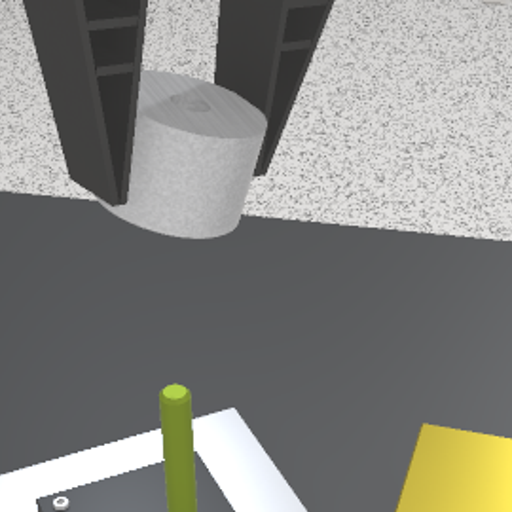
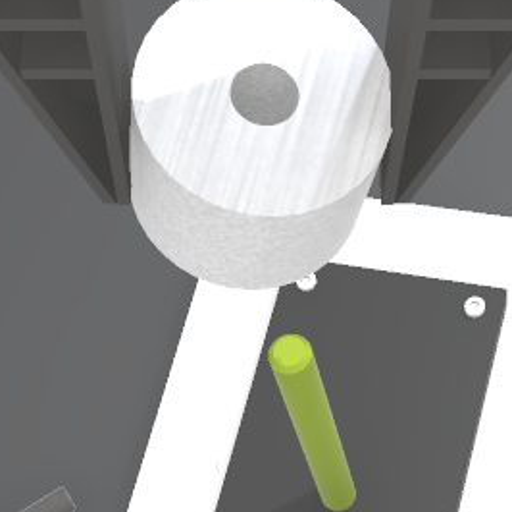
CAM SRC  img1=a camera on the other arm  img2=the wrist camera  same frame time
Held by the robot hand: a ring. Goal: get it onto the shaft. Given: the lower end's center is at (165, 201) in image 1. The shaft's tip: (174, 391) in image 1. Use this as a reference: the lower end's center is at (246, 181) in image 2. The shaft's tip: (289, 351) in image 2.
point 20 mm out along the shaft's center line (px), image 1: (169, 313)
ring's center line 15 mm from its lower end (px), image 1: (184, 127)
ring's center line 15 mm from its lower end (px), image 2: (259, 117)
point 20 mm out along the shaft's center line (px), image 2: (267, 287)
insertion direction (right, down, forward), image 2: [0.18, 0.33, 0.93]
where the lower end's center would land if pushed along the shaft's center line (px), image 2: (299, 343)
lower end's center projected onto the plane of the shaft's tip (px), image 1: (176, 385)
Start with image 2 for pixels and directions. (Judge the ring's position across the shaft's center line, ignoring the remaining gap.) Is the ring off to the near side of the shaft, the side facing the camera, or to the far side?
far
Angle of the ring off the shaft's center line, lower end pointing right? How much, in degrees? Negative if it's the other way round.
-14
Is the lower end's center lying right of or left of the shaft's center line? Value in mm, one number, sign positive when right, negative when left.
1.8
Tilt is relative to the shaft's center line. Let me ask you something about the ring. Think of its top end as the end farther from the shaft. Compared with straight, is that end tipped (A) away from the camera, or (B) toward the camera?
B
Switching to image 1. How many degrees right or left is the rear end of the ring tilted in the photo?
17° right.
